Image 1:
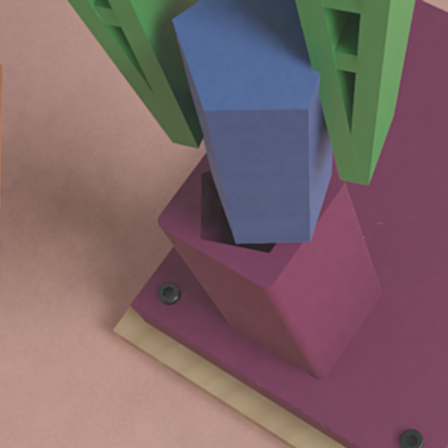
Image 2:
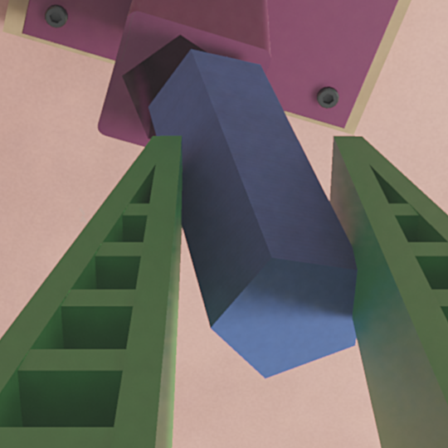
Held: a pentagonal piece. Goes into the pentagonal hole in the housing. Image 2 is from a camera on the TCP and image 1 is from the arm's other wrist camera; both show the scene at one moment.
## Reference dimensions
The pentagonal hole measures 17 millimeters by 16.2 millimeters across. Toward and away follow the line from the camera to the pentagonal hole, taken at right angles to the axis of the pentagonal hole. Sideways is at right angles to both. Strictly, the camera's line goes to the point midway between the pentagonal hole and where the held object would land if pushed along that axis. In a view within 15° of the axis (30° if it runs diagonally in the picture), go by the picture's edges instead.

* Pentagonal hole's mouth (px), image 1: [250, 201]
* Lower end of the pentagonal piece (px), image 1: [272, 194]
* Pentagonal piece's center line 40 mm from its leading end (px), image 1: [258, 68]
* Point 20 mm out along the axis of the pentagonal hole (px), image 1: [212, 129]
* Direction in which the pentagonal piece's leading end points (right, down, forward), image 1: [-0.03, 0.20, 0.98]
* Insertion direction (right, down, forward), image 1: [0.16, 0.33, 0.93]
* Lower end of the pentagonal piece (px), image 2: [210, 101]
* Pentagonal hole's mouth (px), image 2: [182, 93]
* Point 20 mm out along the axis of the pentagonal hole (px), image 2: [173, 159]
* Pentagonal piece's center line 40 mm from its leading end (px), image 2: [280, 282]
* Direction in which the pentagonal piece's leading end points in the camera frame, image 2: [-0.19, -0.57, 0.80]
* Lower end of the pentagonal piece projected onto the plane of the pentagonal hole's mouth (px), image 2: [210, 91]
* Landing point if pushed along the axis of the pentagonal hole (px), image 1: [277, 204]

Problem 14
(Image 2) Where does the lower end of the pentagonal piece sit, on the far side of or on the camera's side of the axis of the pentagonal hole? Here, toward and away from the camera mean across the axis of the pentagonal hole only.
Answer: Camera's side

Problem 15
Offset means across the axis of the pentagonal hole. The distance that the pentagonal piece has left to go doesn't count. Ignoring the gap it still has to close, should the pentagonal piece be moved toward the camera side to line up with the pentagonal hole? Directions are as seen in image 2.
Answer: No

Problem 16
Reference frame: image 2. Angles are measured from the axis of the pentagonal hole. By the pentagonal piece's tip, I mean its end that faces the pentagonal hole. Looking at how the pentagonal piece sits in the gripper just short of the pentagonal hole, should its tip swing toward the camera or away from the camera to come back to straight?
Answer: Its tip should swing 3.7° away from the camera.

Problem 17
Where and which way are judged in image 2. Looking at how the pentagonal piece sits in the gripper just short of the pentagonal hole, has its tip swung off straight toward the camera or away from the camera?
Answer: Its tip has swung 3.7° toward the camera.

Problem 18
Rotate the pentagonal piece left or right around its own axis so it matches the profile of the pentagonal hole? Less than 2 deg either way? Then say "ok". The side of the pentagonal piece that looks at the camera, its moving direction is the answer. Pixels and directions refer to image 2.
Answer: Right

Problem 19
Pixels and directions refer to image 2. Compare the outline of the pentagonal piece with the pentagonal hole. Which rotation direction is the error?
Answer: Counterclockwise

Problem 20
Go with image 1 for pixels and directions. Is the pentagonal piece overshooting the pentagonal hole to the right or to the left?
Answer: right
